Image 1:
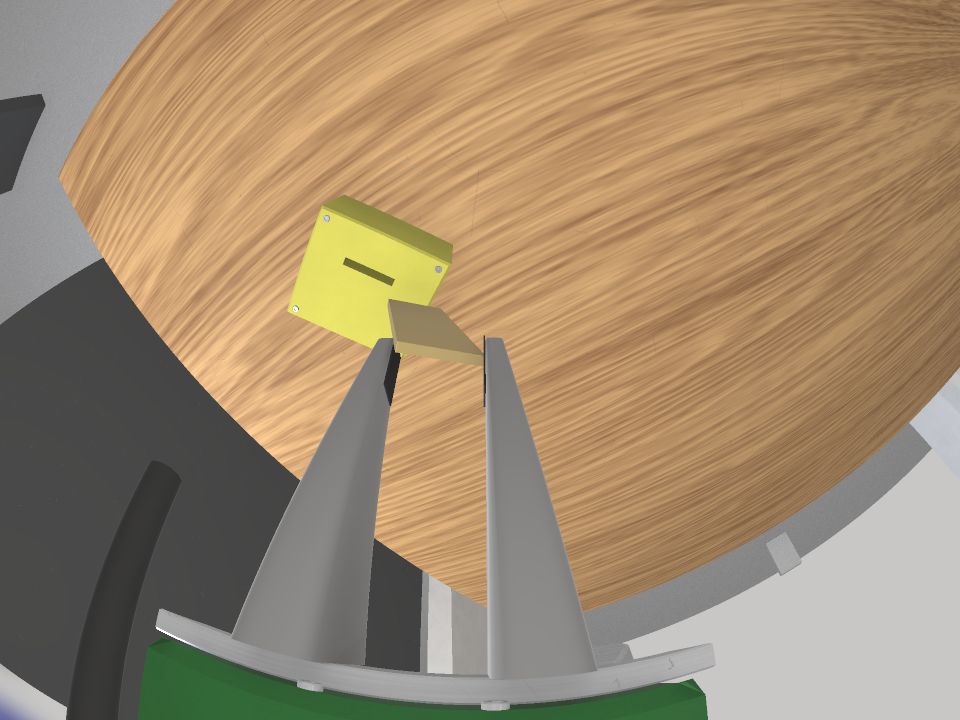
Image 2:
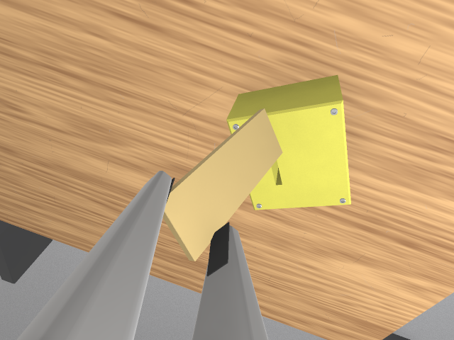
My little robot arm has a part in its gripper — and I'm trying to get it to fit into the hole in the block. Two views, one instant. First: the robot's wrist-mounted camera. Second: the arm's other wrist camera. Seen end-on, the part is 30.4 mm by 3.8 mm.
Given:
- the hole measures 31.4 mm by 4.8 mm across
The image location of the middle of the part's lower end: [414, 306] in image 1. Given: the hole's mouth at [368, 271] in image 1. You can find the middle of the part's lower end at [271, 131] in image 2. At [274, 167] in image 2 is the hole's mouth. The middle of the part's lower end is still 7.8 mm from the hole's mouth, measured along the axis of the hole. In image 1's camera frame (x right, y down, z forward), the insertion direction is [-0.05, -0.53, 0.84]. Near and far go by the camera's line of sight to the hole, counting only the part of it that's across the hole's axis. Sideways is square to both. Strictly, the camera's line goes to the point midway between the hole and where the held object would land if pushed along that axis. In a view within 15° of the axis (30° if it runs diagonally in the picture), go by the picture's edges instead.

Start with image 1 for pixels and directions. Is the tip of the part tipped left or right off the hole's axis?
left

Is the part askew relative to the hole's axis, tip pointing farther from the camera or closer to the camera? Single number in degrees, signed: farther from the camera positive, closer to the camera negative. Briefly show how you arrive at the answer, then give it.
Tip at [414, 306]
50 mm back along its center line: [425, 325]
If it were straight, that would be at [403, 352]
The difference has a component of 30.6 px closer to the camera
At about 1.98 px/mm, that's 30.6 / 1.98 = 15.5 mm
Its rear end leans asin(15.5 / 50) = 18° that way, so its tip points farther from the camera
So: 18

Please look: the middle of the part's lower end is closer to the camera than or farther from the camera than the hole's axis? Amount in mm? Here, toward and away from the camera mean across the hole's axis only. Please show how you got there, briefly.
Image 1: tip at [414, 306], hole at [368, 271]
Image 2: tip at [271, 131], hole at [274, 167]
Let g be the gap along the axis, d the offset away from image 1's camera, and s the offset to the right in image 1
s ≈ 31.9 mm
In image 1 it looks 2.5 mm out along the axis: 0.39 g + 0.91 d - 0.17 s = 2.5
In image 2 it looks -21.4 mm out along the axis: 0.58 g - 0.27 d - 0.77 s = -21.4
Solving: g = 7.9 mm, d = 5.3 mm
So: 5.3 mm farther

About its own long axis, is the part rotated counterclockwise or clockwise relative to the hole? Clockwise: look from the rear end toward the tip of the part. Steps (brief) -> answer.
Across its tip, its midline runs from [387, 301] to [440, 311]
Matched to the hole, that would run from [389, 296] to [438, 317]
So it's rolled about 12° counterclockwise
So: counterclockwise

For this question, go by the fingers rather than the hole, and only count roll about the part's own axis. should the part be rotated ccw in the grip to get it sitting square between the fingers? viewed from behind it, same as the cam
yes
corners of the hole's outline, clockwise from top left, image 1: [345, 257], [395, 279], [391, 286], [342, 264]
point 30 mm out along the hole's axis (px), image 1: [355, 291]
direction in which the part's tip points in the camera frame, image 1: [-0.26, -0.30, 0.92]
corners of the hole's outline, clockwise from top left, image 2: [266, 148], [274, 147], [282, 184], [275, 185]
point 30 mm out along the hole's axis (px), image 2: [270, 195]
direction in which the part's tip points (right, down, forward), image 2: [0.52, -0.53, 0.68]
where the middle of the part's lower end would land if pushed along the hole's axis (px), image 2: [272, 125]
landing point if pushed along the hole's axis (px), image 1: [415, 301]
